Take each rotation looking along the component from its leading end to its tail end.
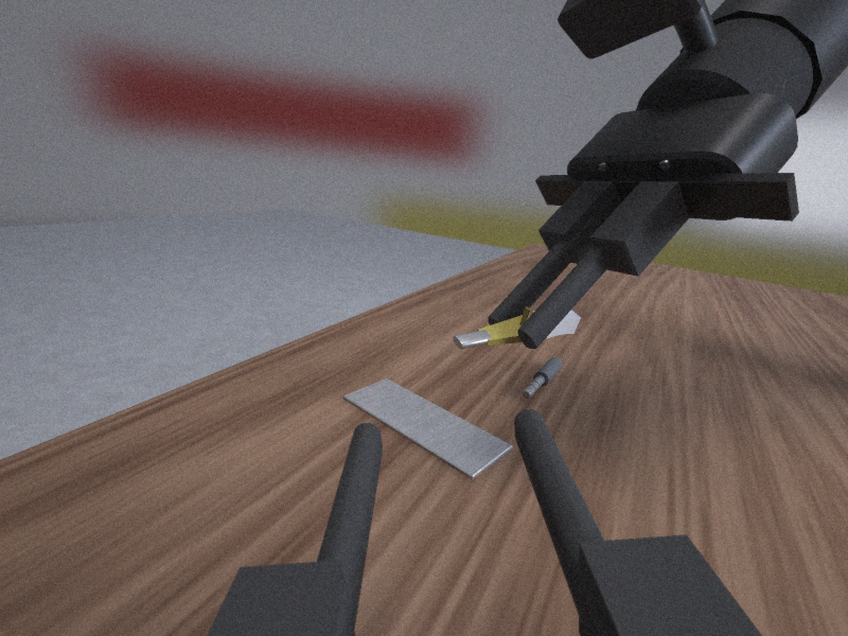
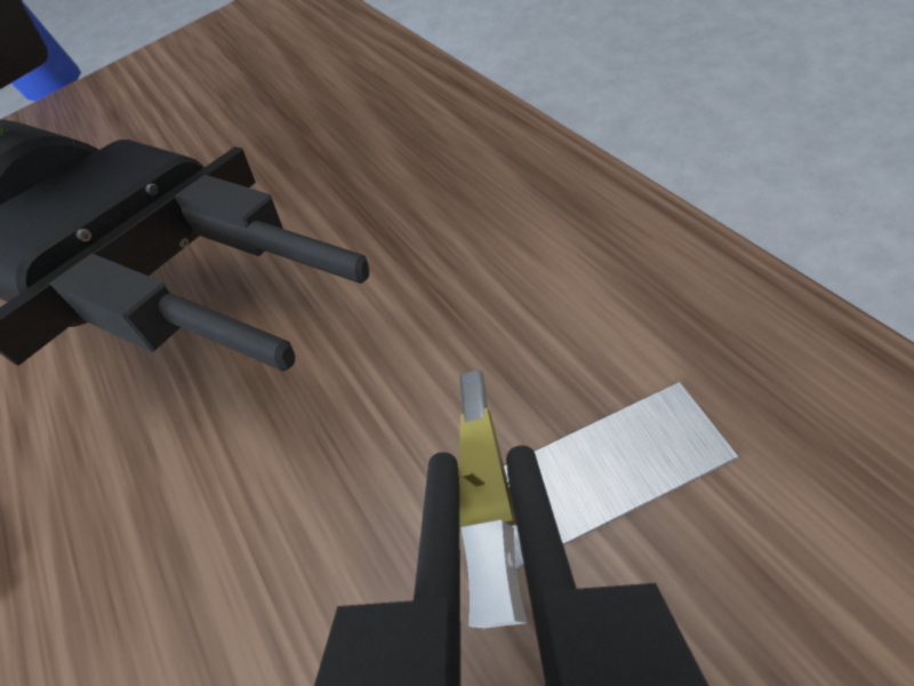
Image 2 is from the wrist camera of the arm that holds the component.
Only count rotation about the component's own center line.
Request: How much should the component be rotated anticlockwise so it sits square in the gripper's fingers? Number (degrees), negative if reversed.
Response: 19

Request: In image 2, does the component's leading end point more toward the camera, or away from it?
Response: Away
